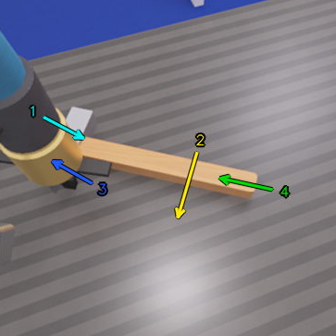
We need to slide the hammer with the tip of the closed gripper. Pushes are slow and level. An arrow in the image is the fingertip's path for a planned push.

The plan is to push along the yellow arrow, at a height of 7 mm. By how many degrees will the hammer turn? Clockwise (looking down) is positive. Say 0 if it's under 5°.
28
